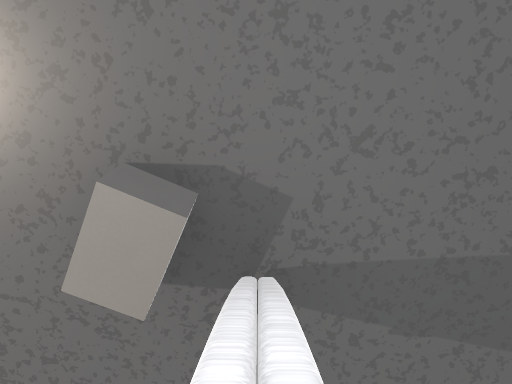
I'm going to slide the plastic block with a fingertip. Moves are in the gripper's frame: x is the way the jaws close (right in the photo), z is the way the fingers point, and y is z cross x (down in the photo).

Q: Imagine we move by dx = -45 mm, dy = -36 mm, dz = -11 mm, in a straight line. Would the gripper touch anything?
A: Yes.

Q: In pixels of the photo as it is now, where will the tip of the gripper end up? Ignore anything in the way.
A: [86, 194]

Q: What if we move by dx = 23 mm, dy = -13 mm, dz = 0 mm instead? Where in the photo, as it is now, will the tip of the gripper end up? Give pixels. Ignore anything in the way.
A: [333, 253]
